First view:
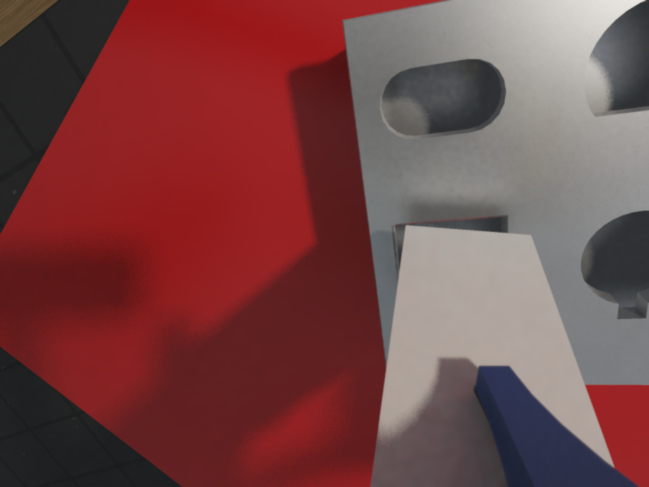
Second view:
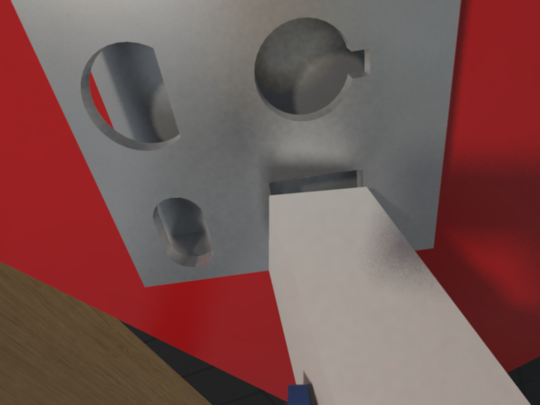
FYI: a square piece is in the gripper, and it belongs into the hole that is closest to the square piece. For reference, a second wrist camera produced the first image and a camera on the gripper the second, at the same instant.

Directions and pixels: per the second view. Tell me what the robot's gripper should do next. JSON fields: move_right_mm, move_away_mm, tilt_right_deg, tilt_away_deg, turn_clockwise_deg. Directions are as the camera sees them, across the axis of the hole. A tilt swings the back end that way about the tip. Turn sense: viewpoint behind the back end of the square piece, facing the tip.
{"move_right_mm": 3.0, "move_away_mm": 2.3, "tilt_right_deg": -7, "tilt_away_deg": -4, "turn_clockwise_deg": -9}

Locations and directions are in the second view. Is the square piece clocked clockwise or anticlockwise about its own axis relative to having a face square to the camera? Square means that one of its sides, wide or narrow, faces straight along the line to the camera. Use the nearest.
clockwise
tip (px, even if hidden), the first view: (458, 276)
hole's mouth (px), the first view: (450, 270)
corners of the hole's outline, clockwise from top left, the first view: (393, 226), (505, 217), (506, 313), (402, 316)
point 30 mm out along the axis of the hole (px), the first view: (458, 312)
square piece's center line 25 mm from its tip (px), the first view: (462, 325)
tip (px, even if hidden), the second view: (314, 228)
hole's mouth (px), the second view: (318, 215)
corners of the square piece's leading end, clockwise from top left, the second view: (271, 196), (362, 188), (350, 256), (271, 265)
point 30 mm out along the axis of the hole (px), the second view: (329, 260)
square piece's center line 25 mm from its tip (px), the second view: (333, 271)
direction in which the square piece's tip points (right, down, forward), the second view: [-0.17, -0.55, 0.82]
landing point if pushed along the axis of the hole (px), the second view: (310, 212)
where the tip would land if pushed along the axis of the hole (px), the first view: (455, 262)
